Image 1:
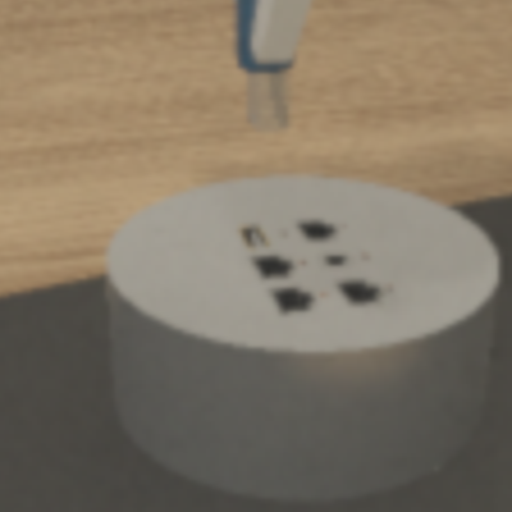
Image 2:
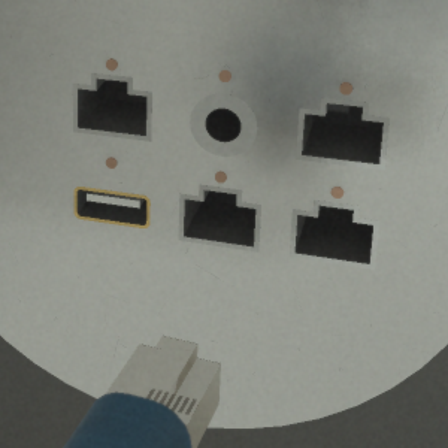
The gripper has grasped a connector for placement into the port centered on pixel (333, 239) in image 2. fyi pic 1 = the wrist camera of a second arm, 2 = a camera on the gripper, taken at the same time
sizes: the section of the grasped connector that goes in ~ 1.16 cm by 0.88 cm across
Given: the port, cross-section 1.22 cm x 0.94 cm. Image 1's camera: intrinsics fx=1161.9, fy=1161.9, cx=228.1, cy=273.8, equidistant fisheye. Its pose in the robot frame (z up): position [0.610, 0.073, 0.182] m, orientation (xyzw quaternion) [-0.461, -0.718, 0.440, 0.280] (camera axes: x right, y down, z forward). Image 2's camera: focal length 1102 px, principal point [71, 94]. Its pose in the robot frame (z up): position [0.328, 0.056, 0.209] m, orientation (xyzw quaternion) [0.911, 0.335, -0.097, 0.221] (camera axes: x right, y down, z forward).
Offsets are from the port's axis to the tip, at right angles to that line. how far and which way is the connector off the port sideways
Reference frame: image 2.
15.0 mm left

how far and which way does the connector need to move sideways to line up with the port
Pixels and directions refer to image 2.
15.0 mm right

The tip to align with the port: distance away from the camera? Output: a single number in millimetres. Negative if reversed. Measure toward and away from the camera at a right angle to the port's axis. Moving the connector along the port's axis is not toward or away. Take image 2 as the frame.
-5.9

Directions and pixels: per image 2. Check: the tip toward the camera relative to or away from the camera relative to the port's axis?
Away

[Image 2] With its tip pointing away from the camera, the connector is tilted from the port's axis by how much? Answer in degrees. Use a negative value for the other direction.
-1.3

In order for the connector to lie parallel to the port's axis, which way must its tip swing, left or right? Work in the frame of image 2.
Left

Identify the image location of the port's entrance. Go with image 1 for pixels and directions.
[290, 300]

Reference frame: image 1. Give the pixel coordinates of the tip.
[266, 126]

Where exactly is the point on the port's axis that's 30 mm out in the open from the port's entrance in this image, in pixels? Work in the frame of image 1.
[292, 189]

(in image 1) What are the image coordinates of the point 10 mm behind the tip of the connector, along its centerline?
[265, 87]

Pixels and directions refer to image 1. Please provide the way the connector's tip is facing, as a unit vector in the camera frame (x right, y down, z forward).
[0.03, 0.93, 0.38]

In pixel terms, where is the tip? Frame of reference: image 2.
[179, 372]

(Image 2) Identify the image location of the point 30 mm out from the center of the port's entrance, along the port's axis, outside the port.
[309, 336]

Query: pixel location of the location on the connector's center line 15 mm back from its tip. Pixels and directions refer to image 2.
[140, 438]

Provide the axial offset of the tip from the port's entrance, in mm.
40.5 mm

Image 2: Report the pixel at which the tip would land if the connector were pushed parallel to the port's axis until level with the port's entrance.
[236, 238]

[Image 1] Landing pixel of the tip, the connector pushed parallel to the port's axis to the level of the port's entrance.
[265, 272]

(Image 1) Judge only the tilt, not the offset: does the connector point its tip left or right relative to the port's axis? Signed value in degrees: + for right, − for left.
1.5
